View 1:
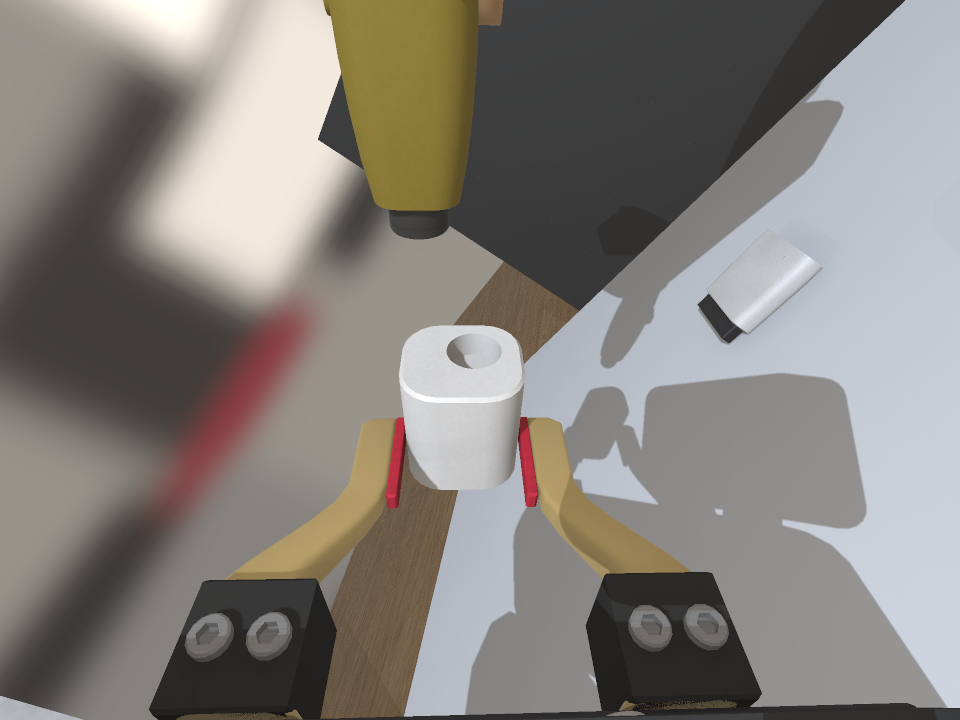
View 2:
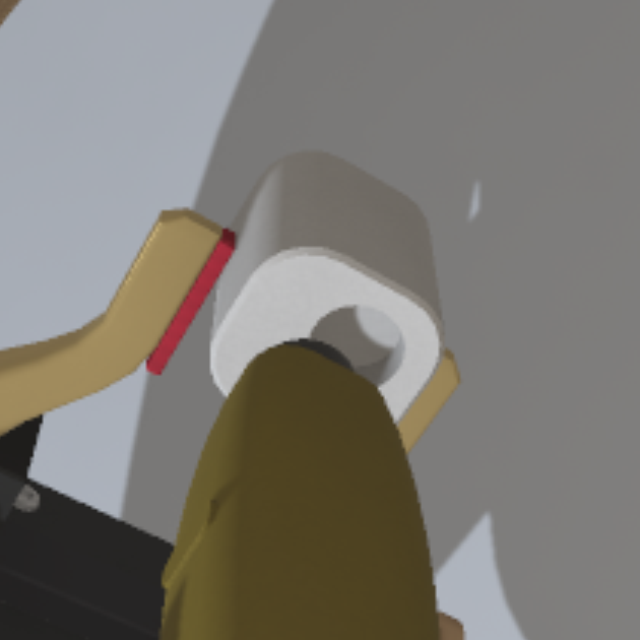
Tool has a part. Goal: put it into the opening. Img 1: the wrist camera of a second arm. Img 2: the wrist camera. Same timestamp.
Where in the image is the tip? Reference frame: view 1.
(420, 226)
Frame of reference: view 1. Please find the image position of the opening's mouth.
(474, 350)
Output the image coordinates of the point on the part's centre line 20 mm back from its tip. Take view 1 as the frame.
(412, 106)
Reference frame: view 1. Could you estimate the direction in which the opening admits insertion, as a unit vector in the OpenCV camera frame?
[-0.02, 0.75, 0.66]
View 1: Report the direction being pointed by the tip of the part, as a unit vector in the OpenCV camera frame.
[-0.02, 0.75, 0.66]
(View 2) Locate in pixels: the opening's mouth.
(355, 349)
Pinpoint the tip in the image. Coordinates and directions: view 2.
(303, 384)
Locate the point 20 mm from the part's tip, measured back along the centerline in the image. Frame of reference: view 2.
(301, 499)
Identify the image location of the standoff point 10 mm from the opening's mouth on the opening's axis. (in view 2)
(357, 393)
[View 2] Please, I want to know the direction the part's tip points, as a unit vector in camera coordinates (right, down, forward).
[-0.01, -0.60, 0.80]
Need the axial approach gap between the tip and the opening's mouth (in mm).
25
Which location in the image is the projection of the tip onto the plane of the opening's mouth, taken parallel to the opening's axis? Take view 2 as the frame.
(305, 271)
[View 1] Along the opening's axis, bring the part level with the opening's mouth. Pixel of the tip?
(426, 334)
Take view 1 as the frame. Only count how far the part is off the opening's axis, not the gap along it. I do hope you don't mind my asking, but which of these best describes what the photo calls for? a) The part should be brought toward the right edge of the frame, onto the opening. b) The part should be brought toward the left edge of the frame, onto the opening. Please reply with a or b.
a
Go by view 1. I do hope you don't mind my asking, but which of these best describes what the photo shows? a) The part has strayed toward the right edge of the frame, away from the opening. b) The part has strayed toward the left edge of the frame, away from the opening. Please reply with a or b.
b
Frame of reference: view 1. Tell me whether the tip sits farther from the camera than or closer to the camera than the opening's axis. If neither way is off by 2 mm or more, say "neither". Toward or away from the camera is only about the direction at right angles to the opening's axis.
farther
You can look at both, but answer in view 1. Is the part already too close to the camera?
No
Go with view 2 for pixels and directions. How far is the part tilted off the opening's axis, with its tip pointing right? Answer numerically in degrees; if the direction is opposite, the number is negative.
0.0
